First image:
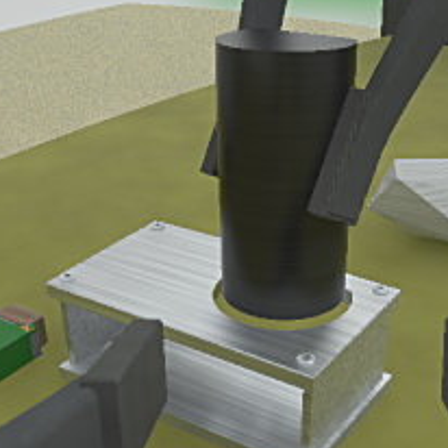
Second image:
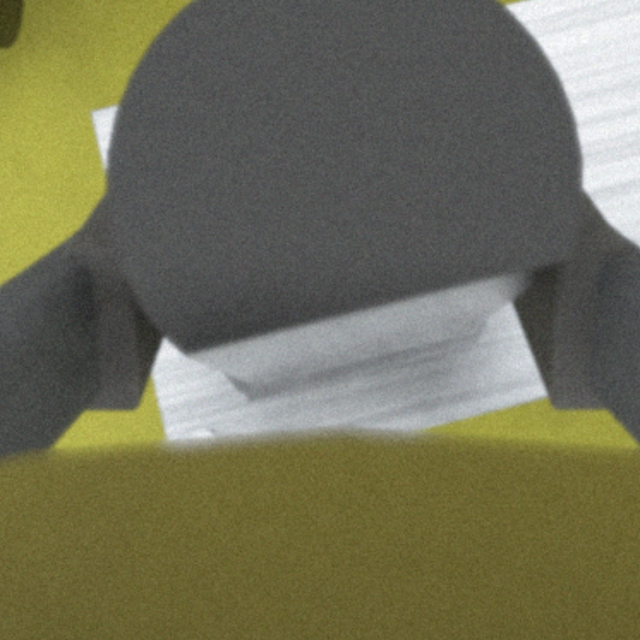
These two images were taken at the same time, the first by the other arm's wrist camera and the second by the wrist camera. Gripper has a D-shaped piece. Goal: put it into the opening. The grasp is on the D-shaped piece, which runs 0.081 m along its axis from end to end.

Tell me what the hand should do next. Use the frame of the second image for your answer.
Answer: It's lined up and straight, so slide it straight in.
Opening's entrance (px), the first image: [282, 293]
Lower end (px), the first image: [283, 289]
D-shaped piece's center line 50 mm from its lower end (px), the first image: [285, 140]
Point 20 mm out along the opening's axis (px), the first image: [283, 237]
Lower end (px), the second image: [343, 286]
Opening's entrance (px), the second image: [341, 282]
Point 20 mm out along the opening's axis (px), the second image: [340, 266]
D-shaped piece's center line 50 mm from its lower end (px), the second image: [343, 234]
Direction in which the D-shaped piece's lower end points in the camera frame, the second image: [0.03, 0.11, 0.99]
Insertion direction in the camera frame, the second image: [0.04, 0.11, 0.99]
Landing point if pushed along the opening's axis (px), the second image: [343, 287]
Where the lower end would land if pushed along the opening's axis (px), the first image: [283, 292]

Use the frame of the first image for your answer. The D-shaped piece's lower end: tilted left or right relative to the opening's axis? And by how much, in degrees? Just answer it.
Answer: Right, 1°
